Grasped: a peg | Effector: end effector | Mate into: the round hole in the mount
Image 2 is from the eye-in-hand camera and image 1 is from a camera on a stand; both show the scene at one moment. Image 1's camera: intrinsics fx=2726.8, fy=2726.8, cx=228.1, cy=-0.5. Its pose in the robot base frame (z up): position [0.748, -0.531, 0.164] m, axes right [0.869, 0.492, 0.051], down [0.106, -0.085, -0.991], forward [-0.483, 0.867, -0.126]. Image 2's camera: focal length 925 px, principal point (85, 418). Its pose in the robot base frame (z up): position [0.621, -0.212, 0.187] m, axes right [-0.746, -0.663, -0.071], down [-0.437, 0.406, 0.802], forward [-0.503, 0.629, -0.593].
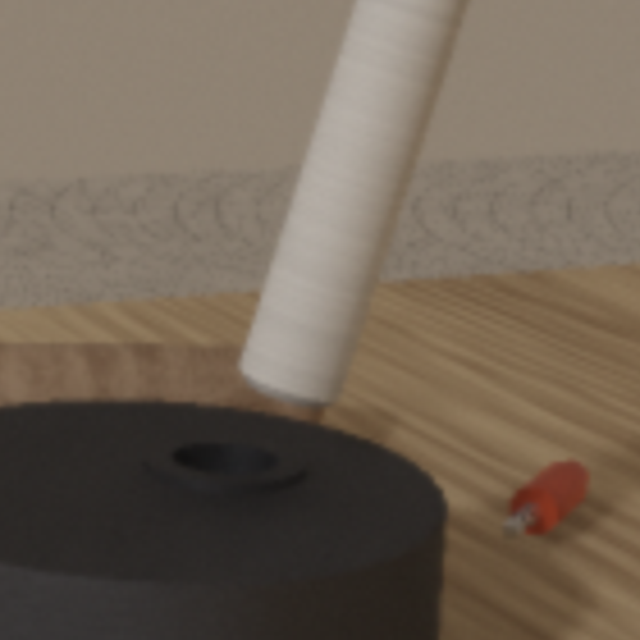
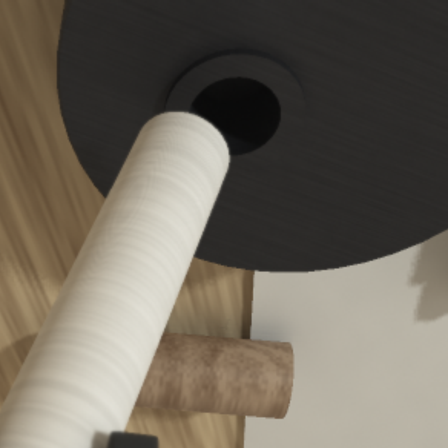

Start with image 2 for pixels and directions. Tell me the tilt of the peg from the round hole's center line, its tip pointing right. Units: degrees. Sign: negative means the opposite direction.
14.8
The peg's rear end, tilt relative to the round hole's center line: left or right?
left
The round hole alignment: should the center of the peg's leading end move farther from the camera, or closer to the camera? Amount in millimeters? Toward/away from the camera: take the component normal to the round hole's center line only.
farther, 2.3 mm
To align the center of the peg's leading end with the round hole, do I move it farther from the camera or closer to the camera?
farther
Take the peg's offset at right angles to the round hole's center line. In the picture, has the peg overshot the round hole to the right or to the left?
It has overshot to the left.
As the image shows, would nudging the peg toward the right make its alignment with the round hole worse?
No
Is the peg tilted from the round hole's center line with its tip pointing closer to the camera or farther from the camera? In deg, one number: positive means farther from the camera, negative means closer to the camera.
2.1
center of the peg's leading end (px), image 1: (286, 393)
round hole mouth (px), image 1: (225, 458)
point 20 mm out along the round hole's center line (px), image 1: (231, 342)
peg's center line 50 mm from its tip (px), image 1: (377, 110)
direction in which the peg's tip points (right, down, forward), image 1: [-0.30, 0.95, 0.07]
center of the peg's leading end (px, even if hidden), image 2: (185, 147)
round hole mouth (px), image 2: (234, 117)
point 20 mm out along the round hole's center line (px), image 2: (236, 184)
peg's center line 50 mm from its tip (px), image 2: (100, 335)
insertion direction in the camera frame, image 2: [0.07, -0.80, 0.59]
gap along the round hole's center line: 11.5 mm
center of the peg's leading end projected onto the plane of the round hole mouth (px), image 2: (185, 110)
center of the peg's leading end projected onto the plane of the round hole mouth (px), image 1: (282, 459)
